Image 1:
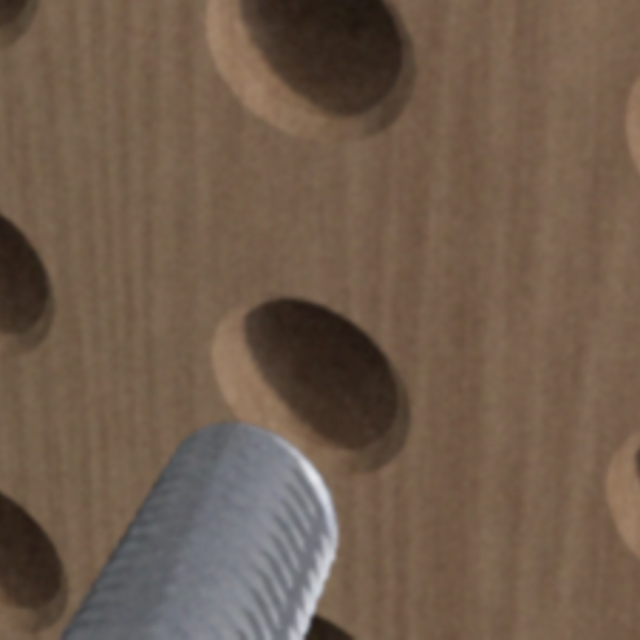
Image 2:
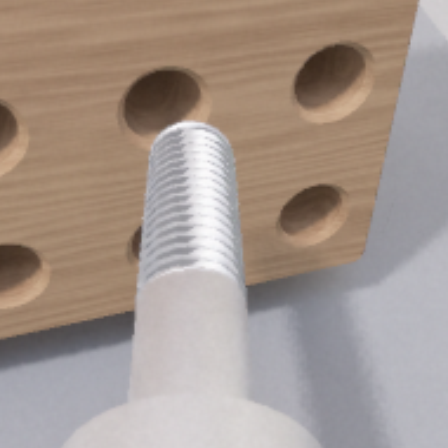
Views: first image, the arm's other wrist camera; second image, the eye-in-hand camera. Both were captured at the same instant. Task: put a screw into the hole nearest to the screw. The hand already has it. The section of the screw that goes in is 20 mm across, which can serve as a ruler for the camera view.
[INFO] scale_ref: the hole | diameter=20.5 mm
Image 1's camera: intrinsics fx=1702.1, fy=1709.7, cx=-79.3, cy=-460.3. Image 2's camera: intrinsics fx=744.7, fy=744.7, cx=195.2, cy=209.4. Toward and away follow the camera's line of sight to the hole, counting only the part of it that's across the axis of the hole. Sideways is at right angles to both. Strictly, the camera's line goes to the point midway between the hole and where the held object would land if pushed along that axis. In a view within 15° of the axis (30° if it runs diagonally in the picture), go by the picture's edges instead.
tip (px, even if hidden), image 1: x=249, y=508
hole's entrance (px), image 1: x=308, y=385
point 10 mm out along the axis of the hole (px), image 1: x=282, y=442
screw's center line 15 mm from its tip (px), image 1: x=214, y=578
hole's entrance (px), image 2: x=165, y=110
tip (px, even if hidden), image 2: x=191, y=156
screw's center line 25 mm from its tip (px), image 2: x=191, y=221
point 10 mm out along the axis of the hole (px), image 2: x=176, y=131
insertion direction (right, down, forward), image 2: [-0.29, -0.62, 0.73]
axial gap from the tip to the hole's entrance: 19.8 mm
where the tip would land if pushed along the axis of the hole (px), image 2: x=168, y=111
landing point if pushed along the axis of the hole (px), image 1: x=303, y=389
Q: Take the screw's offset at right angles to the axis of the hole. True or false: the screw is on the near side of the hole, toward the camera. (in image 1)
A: False
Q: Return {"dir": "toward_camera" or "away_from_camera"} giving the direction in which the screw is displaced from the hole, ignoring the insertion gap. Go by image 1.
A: {"dir": "away_from_camera"}
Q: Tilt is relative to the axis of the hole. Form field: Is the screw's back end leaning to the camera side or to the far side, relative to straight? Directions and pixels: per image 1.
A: The back end leans 17° to the camera side.
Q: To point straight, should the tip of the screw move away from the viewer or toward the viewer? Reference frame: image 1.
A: toward
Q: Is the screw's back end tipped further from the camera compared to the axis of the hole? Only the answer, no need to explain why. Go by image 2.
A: no
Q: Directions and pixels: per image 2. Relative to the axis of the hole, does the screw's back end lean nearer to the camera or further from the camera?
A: nearer
